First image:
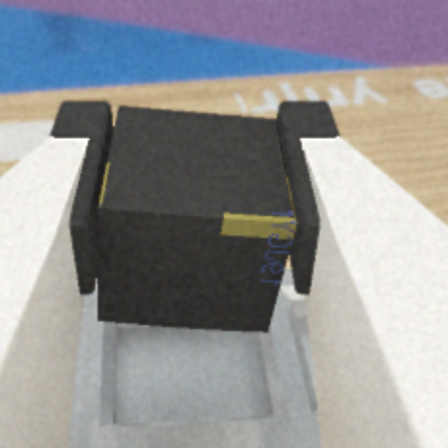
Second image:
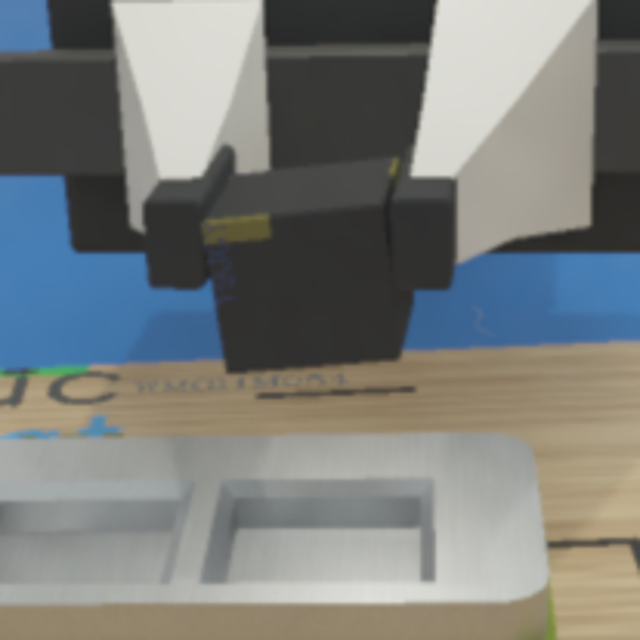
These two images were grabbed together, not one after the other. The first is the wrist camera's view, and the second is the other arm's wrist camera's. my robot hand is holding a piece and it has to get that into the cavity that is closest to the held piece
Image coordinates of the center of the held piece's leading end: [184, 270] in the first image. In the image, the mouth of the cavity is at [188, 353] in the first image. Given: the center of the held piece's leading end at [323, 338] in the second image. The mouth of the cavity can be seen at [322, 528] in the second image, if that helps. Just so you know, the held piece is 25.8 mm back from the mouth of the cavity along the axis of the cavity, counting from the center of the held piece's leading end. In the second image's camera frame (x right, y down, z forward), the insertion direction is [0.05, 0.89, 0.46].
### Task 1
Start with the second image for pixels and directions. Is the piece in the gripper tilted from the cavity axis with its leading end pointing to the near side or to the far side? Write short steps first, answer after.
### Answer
If it were straight, the piece would be seen about 68° from end-on
It's seen about 71° from end-on
Its tail end leans 71 - 68 = 3° to the far side, so its leading end points to the near side
=> Near side
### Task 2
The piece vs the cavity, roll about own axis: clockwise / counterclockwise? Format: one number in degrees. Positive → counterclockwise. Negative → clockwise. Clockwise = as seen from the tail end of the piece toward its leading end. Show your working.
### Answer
Across its leading end, its midline runs from [240, 345] to [408, 331]
Matched to the cavity, that would run from [239, 347] to [408, 329]
So it's rolled about 4° clockwise
=> -4
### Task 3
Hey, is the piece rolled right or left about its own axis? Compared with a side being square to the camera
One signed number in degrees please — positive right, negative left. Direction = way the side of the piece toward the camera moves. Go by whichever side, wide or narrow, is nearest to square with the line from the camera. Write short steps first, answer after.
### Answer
Across its leading end, its midline runs from [240, 345] to [408, 331]
Square to the camera, that would run from [239, 350] to [408, 326]
So it's rolled about 10° left
=> -10
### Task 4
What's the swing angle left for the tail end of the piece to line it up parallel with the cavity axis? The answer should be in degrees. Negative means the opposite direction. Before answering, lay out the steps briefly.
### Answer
Leading end at [323, 338]
20 mm back along its center line: [303, 193]
If it were straight, that would be at [318, 193]
The difference has a component of 14.7 px left
At about 7.74 px/mm, that's 14.7 / 7.74 = 1.9 mm
Its tail end leans asin(1.9 / 20) = 5° that way, so its leading end points right
=> -5
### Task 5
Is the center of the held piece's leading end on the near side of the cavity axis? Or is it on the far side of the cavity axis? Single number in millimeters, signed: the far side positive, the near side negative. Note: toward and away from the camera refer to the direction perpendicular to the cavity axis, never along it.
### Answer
5.5
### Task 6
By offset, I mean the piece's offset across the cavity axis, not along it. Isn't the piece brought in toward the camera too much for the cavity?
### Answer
No
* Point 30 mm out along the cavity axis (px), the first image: [187, 224]
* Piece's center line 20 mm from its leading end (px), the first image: [198, 160]
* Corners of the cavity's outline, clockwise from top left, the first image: [114, 302], [253, 296], [275, 407], [111, 417]
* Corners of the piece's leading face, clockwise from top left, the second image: [253, 317], [415, 303], [401, 361], [226, 376]
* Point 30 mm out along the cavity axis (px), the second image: [314, 324]
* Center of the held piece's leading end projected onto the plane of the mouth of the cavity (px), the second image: [330, 509]
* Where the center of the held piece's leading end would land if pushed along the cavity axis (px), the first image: [186, 377]
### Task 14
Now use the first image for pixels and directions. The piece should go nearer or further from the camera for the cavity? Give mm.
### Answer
Further, 5.6 mm.
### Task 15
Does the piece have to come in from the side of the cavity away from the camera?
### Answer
No
